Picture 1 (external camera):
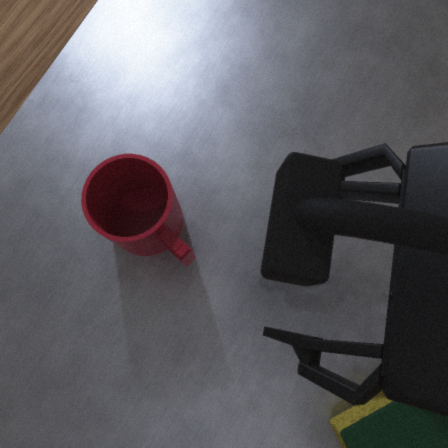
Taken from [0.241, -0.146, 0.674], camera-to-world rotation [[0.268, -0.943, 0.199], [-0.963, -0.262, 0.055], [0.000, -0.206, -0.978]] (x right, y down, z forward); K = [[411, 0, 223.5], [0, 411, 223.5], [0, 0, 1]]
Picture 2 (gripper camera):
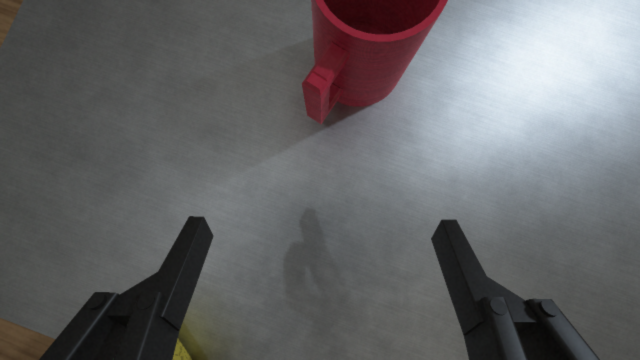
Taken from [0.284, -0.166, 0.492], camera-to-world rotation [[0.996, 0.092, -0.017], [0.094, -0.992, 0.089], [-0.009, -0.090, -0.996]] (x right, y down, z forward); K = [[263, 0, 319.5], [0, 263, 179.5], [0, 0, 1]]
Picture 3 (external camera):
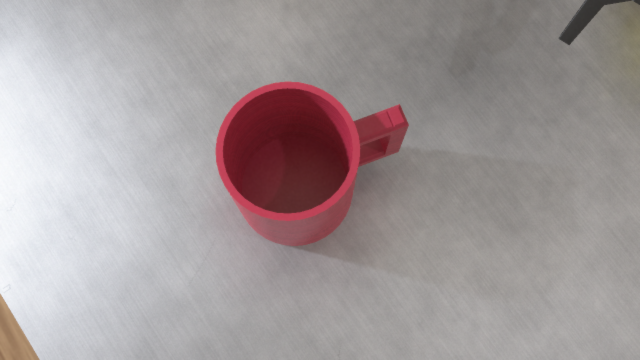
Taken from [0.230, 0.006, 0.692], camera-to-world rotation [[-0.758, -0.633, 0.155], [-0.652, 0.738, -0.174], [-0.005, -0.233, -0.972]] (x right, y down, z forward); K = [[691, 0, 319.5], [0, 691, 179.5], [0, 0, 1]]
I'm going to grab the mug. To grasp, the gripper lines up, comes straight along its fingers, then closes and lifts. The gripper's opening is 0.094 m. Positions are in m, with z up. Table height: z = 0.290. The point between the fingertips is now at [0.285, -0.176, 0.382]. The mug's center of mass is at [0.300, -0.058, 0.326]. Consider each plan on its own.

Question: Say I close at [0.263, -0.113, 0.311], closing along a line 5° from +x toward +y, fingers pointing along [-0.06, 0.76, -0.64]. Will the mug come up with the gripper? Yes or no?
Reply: No

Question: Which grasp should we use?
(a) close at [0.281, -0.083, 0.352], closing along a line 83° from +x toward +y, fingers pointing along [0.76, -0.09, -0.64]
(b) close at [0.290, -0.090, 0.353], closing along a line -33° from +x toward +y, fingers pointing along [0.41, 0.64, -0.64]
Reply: (b)

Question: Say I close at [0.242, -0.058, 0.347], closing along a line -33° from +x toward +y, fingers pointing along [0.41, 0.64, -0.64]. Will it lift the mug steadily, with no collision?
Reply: No.

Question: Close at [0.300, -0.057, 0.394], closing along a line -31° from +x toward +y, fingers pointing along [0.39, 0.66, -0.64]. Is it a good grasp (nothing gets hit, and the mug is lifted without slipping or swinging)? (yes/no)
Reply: no

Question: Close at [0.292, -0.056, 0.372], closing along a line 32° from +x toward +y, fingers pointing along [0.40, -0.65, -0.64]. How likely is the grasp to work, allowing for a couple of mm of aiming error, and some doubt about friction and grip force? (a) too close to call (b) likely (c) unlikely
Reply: b

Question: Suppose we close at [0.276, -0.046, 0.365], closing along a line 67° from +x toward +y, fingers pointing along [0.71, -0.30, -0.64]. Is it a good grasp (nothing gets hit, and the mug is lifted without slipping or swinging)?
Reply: No.

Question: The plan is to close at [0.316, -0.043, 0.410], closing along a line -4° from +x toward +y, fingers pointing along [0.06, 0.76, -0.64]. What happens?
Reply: The fingers miss it, and close on air.

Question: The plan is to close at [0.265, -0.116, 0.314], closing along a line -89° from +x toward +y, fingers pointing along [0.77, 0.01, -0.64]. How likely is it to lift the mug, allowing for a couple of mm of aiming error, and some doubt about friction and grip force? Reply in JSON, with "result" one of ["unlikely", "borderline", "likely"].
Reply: {"result": "unlikely"}

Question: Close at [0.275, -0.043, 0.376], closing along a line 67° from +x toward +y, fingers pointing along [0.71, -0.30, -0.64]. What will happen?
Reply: A finger catches its edge, and pushes it aside.

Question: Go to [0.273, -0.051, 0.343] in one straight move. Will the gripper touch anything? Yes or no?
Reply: Yes

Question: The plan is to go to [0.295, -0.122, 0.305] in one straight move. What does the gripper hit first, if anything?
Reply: Nothing

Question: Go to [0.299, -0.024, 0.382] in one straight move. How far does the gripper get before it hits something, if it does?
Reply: All the way
